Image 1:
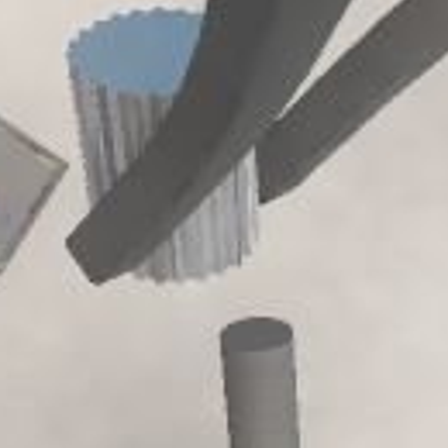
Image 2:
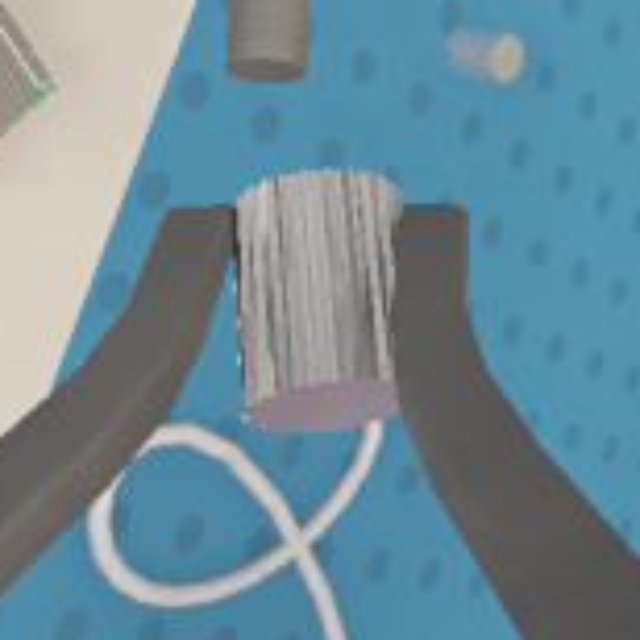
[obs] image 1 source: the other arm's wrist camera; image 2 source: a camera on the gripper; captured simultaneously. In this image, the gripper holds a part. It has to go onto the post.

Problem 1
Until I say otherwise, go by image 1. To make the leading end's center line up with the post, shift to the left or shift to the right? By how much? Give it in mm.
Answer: 7.2 mm right

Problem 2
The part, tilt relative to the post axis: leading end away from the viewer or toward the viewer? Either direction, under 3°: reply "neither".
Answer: Away
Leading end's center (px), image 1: [177, 233]
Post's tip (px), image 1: [256, 333]
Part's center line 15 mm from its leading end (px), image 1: [165, 103]
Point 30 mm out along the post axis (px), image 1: [235, 57]
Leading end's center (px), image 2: [316, 204]
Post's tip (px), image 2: [265, 71]
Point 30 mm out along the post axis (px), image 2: [247, 380]
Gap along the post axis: 12.2 mm
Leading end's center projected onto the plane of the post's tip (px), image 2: [321, 87]
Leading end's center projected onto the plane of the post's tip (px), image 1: [189, 338]

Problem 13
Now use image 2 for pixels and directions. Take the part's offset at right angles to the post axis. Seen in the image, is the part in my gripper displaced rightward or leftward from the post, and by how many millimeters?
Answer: Rightward, 5.6 mm

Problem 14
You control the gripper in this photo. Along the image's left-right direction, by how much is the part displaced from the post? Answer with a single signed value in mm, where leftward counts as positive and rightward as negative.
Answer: -5.6 mm

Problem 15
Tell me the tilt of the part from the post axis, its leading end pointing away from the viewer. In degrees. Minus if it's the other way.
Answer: 11

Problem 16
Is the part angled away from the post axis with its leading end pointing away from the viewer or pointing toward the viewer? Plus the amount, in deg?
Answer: 11° away
